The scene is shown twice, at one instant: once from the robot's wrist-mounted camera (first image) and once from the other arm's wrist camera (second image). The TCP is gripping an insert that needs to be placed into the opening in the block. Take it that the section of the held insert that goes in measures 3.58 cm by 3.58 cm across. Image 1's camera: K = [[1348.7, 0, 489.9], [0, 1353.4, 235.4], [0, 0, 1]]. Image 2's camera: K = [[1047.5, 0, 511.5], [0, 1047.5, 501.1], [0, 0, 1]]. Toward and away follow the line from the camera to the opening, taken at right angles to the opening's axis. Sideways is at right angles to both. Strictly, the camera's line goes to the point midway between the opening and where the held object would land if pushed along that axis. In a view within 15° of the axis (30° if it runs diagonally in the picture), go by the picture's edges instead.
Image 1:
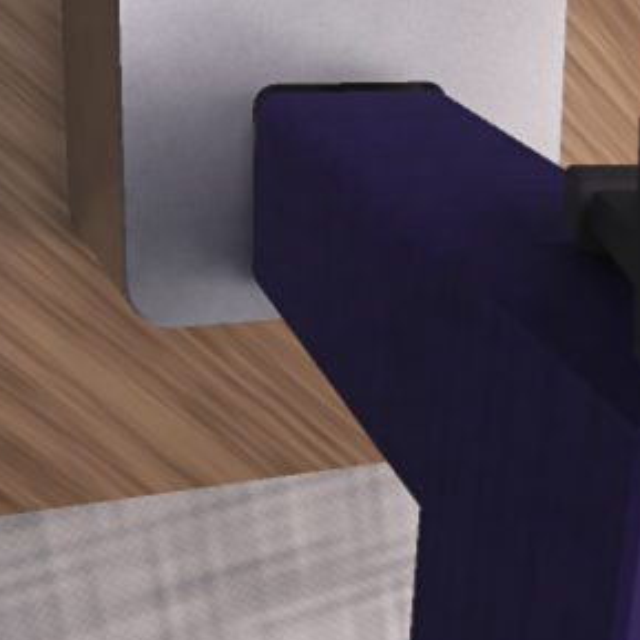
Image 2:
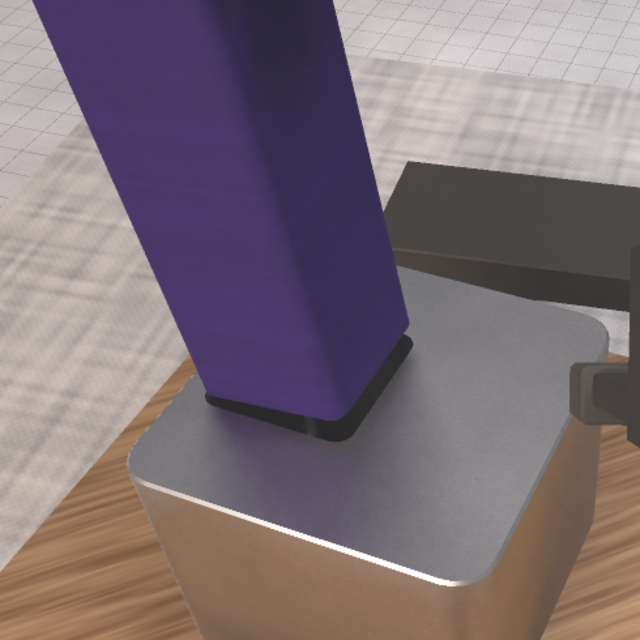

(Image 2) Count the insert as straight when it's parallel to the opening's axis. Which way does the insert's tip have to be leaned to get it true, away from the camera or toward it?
Away
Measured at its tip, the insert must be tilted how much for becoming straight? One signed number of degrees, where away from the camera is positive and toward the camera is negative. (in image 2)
+4°
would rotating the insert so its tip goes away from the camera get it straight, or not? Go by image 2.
yes
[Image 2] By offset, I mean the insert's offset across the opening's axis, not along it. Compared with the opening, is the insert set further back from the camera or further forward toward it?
Further back
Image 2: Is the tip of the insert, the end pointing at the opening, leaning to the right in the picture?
Yes
